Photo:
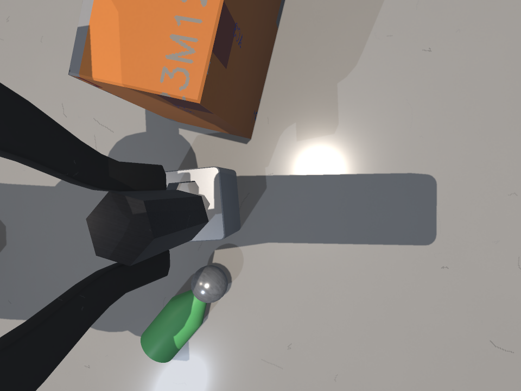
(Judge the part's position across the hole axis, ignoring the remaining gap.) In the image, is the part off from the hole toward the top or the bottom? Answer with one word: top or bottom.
bottom
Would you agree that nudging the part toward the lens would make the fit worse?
Yes
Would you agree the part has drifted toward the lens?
Yes
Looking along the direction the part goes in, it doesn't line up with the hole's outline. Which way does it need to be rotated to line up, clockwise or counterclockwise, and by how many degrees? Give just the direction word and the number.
counterclockwise 18
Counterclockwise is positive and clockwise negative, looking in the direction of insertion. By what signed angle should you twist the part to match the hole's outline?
+18°
